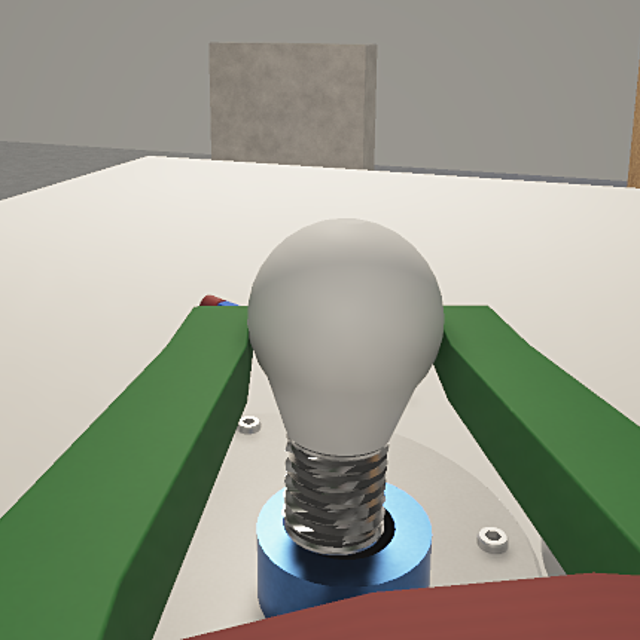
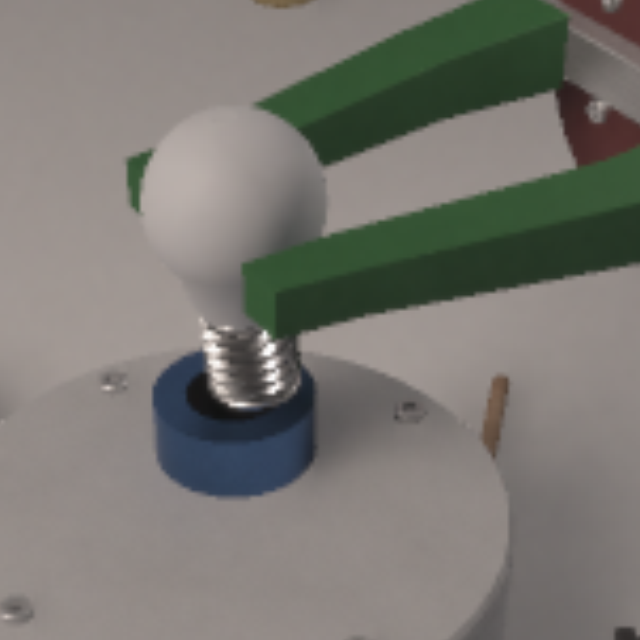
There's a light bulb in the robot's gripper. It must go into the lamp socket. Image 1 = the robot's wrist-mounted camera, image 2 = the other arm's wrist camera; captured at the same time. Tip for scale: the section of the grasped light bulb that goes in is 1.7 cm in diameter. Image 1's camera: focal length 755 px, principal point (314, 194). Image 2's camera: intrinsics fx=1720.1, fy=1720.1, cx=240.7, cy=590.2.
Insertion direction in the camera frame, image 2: [0.03, 0.73, 0.68]
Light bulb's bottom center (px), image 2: (255, 383)
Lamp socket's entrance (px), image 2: (234, 392)
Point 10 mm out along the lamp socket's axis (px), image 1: (344, 471)
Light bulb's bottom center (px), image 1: (332, 526)
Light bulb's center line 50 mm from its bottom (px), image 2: (224, 124)
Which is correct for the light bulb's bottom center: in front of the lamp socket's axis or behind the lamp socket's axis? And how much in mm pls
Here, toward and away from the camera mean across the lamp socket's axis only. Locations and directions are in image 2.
In front, 0.3 mm
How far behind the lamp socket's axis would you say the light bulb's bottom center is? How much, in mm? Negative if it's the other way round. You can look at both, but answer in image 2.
-0.3
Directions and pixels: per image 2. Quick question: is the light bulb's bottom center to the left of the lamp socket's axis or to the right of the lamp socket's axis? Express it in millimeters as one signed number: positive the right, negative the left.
3.9
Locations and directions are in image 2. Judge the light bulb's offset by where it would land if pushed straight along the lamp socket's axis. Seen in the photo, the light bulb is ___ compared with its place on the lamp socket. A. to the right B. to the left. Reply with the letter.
A
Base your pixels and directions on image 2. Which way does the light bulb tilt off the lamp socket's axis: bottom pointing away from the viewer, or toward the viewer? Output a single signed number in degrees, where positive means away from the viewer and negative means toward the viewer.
-1
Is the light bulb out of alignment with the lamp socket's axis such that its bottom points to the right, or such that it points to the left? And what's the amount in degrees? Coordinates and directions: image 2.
Right, 4 degrees
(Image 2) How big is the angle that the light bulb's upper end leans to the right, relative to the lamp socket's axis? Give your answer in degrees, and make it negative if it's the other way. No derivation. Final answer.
-4
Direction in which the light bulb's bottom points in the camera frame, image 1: [-0.05, 0.99, 0.16]
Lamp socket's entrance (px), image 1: (344, 524)
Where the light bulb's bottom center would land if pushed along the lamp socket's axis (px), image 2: (255, 392)
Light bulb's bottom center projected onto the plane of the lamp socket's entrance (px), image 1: (332, 537)
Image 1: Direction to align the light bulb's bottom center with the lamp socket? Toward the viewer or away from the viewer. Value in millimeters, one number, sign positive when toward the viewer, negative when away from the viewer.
-3.4
